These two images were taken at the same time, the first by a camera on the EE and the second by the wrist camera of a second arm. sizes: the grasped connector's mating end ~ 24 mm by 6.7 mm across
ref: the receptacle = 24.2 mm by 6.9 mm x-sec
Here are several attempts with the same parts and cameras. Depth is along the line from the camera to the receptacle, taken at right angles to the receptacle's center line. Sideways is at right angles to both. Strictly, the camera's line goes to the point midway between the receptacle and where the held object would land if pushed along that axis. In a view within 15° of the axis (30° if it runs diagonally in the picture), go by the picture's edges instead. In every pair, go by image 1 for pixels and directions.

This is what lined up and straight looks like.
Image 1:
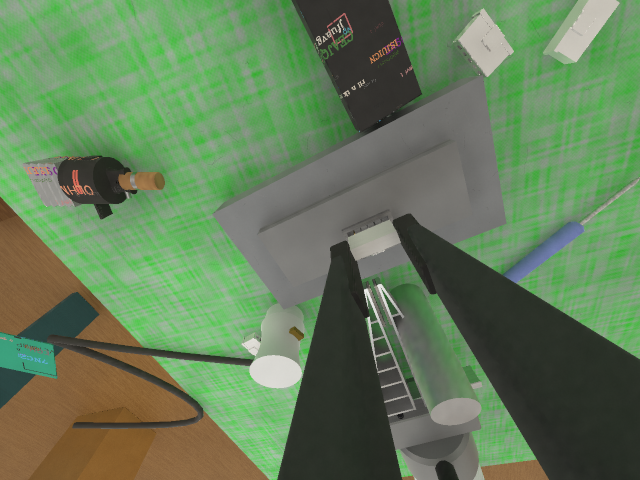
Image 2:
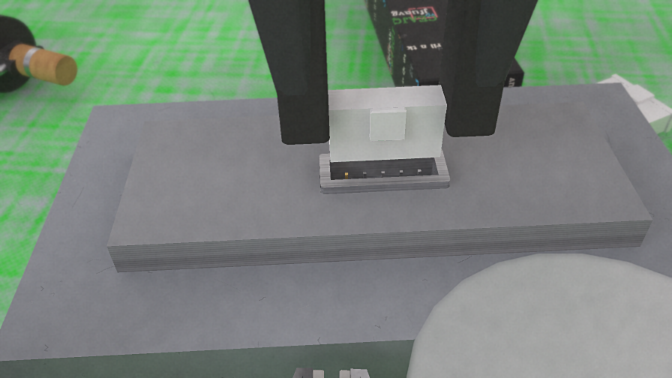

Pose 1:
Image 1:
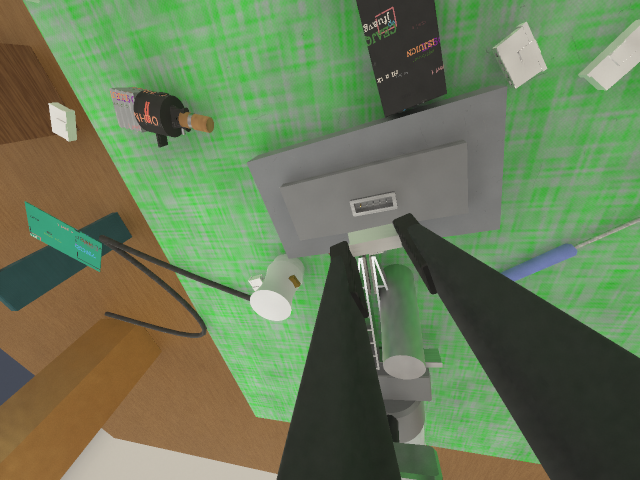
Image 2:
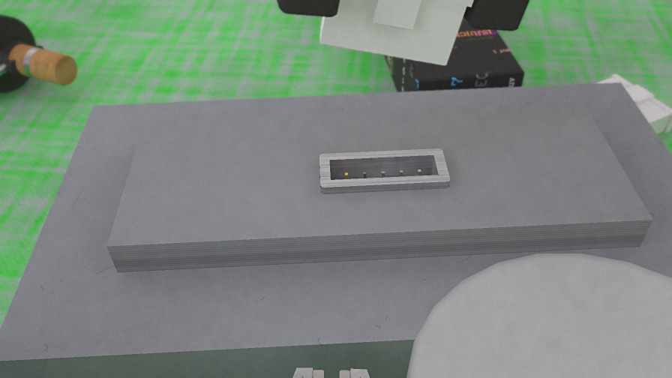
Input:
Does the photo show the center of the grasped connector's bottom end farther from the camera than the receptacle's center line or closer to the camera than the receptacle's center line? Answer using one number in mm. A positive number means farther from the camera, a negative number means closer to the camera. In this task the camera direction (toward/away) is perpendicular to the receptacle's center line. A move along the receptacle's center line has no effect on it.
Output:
2
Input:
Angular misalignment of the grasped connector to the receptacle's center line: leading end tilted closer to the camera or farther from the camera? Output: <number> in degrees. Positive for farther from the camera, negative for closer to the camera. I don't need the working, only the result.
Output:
4
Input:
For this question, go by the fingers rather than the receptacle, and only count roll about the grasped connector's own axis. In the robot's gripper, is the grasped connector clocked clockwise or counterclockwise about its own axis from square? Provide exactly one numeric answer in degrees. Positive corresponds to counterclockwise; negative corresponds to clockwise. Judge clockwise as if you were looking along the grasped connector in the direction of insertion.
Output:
-13
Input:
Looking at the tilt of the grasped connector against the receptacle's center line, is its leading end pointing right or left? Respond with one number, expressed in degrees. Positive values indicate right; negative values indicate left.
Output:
-11
